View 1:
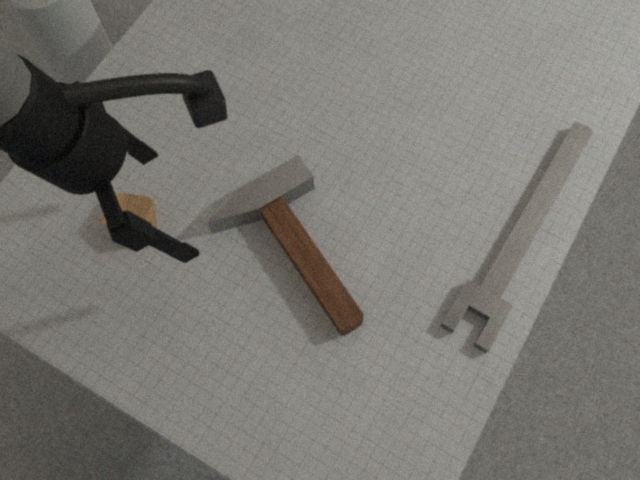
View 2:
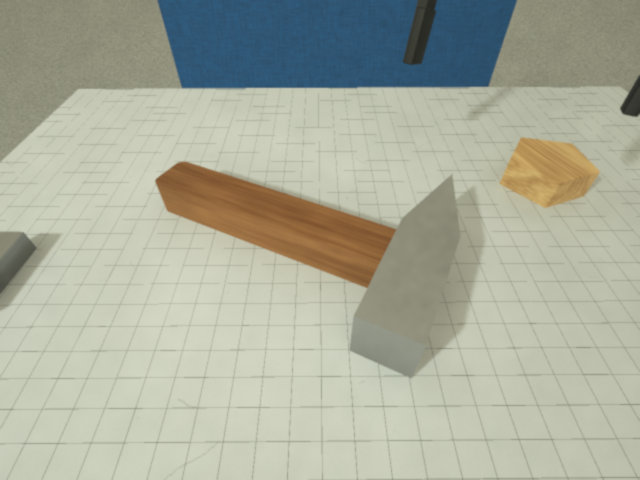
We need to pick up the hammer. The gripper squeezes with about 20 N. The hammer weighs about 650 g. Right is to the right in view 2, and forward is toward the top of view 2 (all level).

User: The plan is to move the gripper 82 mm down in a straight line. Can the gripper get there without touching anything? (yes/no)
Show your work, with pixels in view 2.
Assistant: Path of the gripper's tip: (507, 85) to (463, 205)
Height above the table: 74 mm to -8 mm
After 73 mm, a finger hits the table at (396, 164).
Answer: no
